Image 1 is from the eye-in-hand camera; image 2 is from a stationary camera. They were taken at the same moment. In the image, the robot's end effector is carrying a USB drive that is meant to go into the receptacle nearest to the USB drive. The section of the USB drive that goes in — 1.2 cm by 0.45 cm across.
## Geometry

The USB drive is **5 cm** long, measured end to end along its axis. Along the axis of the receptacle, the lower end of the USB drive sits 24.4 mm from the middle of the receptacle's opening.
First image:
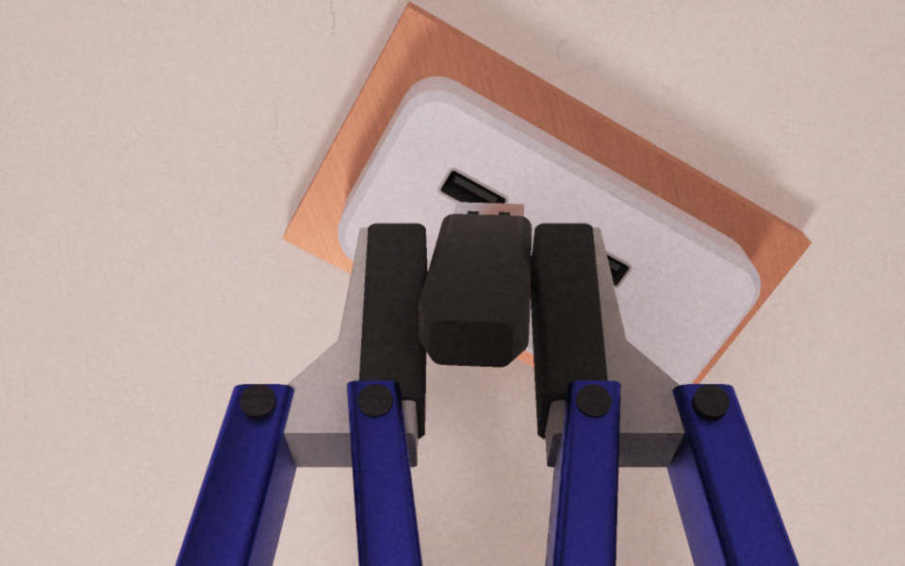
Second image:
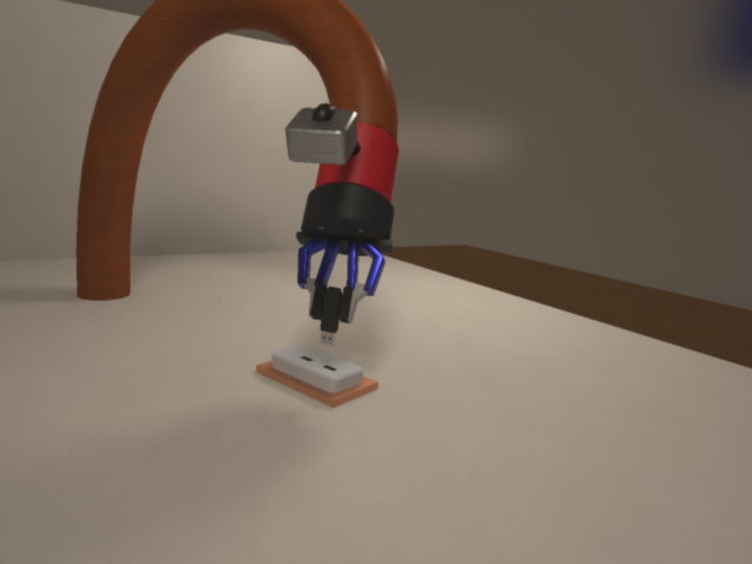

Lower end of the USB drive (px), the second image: [327, 343]
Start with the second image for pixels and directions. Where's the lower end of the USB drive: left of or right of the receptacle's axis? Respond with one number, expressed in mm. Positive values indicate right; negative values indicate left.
-4
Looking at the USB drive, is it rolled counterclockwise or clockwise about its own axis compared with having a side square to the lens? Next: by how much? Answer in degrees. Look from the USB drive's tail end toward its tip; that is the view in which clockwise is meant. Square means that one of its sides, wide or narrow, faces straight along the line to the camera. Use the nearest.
Unclear from this view: somewhere between 30° clockwise and 10° counterclockwise. A closer look or another angle would help.
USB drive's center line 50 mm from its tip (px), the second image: [334, 288]
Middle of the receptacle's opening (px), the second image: [330, 368]
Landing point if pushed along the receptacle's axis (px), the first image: [485, 170]
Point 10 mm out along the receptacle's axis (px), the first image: [474, 213]
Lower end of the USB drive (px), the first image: [489, 214]
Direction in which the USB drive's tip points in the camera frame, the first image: [0.08, -0.39, 0.92]
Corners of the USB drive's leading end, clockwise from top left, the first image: [455, 201], [524, 203], [523, 228], [455, 226]
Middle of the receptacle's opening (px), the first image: [473, 195]
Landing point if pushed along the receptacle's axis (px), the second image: [325, 369]
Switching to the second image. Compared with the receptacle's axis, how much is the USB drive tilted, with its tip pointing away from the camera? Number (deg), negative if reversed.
+3
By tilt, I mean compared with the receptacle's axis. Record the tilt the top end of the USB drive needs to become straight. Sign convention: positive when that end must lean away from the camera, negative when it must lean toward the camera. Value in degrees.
3°
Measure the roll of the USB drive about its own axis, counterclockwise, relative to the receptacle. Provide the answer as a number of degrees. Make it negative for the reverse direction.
+30
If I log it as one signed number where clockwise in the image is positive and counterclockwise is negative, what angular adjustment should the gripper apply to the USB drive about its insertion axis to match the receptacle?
30°
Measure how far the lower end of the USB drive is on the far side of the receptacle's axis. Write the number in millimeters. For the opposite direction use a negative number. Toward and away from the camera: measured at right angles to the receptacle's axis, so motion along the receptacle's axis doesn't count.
-5
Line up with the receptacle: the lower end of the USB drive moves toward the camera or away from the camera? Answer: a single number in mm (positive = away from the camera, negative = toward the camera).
+5
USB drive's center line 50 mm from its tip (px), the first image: [471, 343]
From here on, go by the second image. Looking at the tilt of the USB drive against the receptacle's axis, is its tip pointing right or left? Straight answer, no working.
Left
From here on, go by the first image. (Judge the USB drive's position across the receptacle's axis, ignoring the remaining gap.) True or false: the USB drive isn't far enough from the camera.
True
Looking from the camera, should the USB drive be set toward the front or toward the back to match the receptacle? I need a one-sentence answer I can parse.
It should be set toward the back.
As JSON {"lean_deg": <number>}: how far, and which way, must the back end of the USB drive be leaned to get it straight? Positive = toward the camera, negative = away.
{"lean_deg": -3}
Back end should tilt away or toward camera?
away
